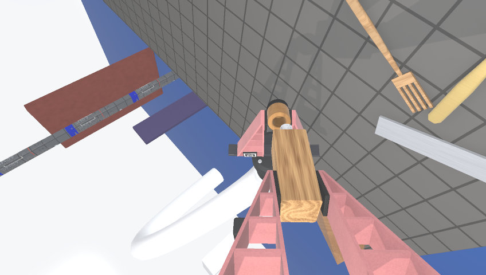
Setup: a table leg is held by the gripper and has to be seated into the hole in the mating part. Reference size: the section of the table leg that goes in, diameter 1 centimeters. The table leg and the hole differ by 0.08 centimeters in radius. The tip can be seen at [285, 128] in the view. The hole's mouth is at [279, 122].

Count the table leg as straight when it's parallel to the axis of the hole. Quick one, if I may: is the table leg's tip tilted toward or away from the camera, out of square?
Toward
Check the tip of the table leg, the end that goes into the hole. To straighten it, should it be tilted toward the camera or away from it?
Away from it
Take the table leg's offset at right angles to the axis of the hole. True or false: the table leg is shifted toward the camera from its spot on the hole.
True
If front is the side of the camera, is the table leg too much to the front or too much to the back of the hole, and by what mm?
Too much to the front, 2.7 mm.
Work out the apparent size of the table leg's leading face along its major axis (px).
12 px
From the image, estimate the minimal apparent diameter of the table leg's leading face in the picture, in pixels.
9 px
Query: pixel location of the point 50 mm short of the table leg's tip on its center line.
[293, 176]
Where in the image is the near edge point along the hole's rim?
[278, 116]
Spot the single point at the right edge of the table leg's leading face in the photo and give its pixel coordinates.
[291, 127]
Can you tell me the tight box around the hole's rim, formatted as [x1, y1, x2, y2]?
[272, 116, 286, 127]
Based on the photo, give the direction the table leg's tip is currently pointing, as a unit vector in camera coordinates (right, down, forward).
[0.02, -0.66, 0.75]
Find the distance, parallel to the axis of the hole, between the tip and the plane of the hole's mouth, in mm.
13.4 mm
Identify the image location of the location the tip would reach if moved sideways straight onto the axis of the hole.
[280, 131]
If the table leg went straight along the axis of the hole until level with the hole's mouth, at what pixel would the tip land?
[284, 118]
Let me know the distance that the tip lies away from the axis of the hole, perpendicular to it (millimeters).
5.5 mm
